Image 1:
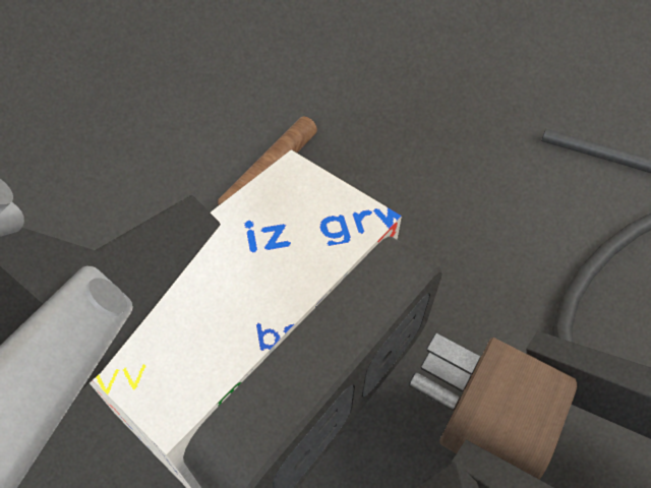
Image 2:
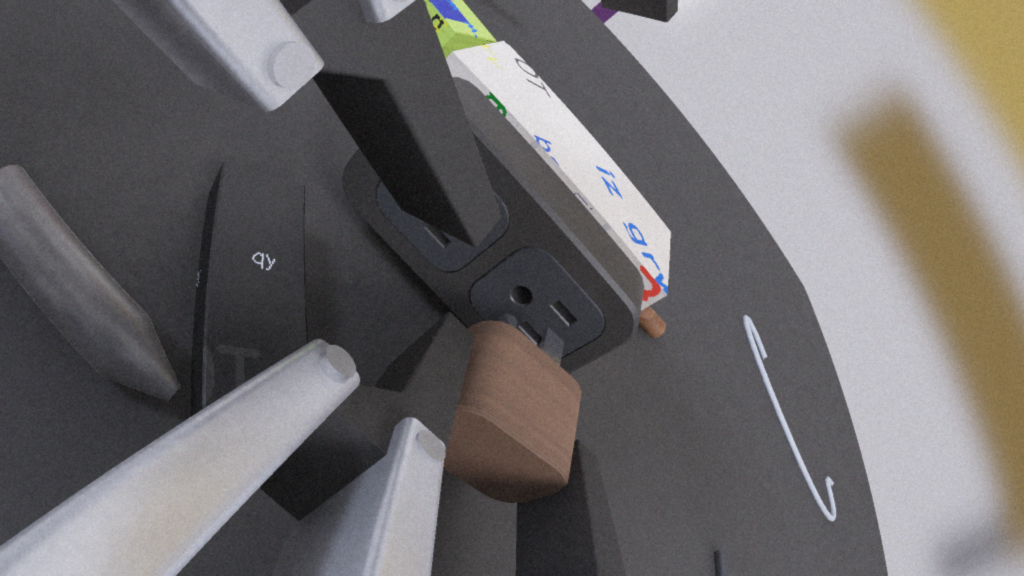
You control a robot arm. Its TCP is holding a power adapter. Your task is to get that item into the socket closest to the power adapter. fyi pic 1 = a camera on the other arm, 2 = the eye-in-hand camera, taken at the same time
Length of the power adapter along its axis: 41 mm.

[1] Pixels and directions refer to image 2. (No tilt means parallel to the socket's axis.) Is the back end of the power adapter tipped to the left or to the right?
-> right

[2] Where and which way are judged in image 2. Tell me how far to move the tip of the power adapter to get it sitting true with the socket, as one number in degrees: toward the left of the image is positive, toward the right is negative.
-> -7°

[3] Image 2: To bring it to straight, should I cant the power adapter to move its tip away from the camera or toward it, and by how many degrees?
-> Tip away from the camera, 3°

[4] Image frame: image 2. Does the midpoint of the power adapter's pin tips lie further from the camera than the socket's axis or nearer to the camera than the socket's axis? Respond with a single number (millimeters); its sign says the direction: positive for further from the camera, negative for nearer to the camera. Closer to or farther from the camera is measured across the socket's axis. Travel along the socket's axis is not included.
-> 1.8

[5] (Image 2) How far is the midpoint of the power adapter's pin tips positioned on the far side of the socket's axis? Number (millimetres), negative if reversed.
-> 1.8

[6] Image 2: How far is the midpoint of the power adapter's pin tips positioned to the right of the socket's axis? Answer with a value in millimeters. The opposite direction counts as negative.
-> 0.0
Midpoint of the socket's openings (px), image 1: (396, 346)
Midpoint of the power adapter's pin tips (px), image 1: (420, 363)
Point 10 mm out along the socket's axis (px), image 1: (422, 365)
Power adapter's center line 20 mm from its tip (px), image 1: (480, 397)
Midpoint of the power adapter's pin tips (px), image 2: (524, 333)
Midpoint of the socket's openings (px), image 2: (535, 310)
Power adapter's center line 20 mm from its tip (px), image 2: (508, 388)
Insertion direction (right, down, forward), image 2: [0.30, -0.51, 0.81]
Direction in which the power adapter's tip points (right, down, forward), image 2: [0.20, -0.59, 0.78]
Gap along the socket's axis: 8.9 mm
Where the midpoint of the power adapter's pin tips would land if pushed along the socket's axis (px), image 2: (532, 315)
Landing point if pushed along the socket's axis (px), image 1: (396, 346)

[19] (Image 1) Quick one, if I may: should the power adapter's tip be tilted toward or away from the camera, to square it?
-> Away

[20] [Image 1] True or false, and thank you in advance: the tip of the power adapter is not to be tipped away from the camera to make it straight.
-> False

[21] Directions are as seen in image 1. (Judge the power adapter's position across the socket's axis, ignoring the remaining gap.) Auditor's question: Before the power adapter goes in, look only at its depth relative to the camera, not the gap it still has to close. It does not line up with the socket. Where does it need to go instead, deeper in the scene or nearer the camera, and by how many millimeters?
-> Nearer the camera, 1.8 mm

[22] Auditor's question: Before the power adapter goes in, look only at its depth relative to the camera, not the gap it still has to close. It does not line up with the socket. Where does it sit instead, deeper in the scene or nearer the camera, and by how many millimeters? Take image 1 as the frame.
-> Deeper in the scene, 1.8 mm
